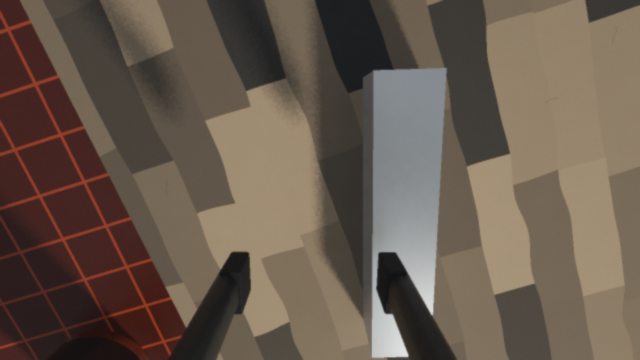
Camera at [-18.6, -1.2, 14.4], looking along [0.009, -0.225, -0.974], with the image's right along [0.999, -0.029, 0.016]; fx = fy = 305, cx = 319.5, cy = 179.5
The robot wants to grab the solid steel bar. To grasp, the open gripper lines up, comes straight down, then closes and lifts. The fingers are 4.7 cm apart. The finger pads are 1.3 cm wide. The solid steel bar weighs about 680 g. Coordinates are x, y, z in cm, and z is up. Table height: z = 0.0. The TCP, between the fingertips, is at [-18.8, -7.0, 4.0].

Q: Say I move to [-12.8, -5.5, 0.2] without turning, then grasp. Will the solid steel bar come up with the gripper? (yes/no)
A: no
